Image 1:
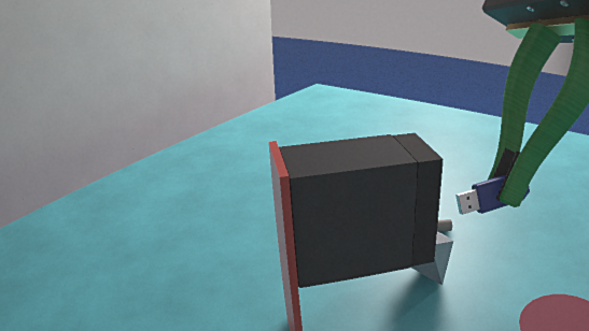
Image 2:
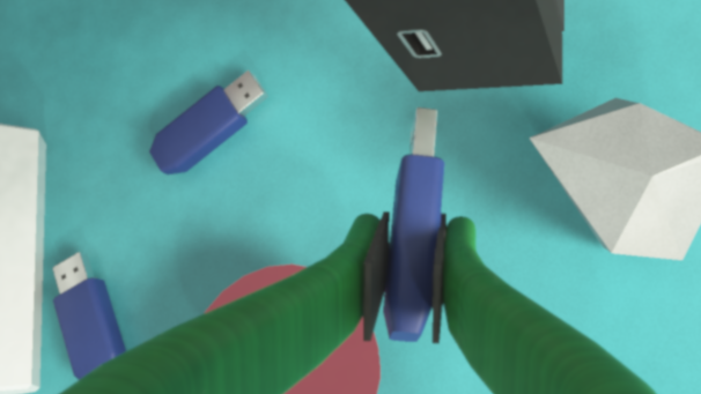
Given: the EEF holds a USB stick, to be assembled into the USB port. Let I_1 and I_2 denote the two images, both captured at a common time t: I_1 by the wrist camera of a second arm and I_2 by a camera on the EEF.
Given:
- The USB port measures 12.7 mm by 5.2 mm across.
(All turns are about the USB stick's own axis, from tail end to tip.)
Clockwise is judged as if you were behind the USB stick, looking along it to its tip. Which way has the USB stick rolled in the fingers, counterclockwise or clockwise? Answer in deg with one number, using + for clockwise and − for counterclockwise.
9
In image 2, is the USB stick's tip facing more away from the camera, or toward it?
Away
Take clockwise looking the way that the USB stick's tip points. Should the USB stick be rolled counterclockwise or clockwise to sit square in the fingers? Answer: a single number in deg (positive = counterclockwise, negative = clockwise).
9
